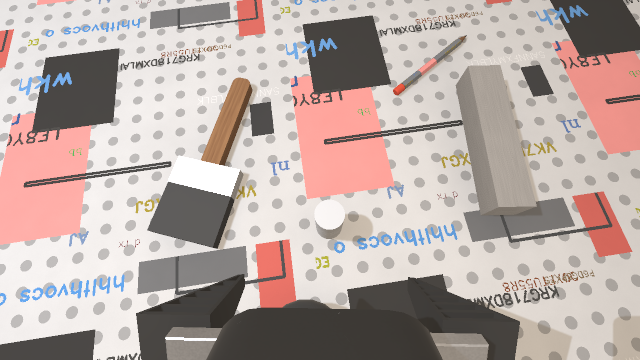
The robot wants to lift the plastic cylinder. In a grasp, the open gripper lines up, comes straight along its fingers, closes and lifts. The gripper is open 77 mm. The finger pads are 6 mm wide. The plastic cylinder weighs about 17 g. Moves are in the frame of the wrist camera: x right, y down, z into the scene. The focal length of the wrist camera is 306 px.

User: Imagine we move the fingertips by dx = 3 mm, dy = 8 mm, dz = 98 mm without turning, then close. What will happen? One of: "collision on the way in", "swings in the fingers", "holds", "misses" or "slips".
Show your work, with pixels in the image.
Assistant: Open fingertips: [278, 250] and [376, 251]
Their height above the table: 22 mm
Way in: clear.
Between the pads: nothing. They close 12 mm to the side of it.
Answer: misses

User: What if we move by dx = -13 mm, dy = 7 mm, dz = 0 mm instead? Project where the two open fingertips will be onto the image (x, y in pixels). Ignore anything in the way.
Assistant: [217, 294] and [380, 297]

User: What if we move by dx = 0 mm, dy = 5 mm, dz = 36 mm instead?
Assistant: [259, 269] and [390, 271]

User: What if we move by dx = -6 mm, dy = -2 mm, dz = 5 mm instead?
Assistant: [235, 273] and [392, 276]

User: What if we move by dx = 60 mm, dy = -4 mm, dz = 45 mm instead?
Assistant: [358, 250] and [484, 252]

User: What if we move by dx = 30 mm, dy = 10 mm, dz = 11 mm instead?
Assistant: [308, 292] and [460, 295]

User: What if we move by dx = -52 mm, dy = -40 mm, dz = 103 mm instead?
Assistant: [212, 189] and [306, 190]

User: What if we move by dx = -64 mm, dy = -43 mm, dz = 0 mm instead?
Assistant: [109, 190] and [270, 192]

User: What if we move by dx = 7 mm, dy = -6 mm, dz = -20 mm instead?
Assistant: [249, 282] and [439, 285]
